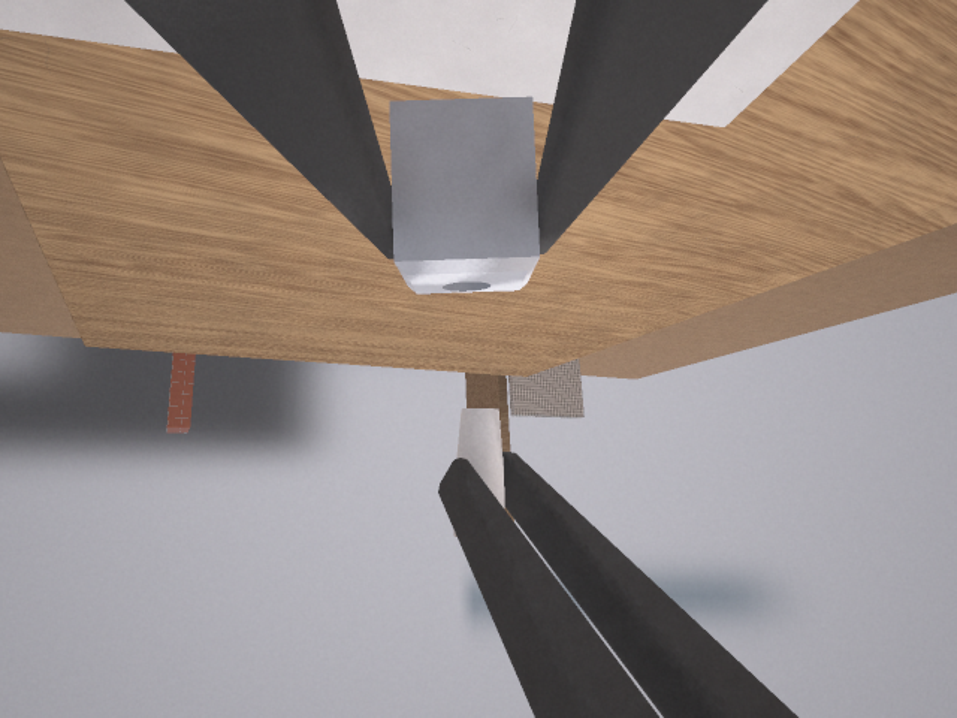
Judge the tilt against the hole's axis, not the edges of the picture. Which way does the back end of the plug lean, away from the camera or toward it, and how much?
Toward the camera, 3 degrees.
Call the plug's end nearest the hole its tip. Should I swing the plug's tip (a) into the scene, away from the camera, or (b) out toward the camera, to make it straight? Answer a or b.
b
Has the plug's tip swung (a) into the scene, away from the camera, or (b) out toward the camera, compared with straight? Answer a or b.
a
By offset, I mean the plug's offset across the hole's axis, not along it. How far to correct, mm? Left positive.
2.1 mm
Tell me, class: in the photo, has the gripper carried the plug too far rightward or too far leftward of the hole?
It has carried it too far rightward.
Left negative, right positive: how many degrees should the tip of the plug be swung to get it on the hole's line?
-3°
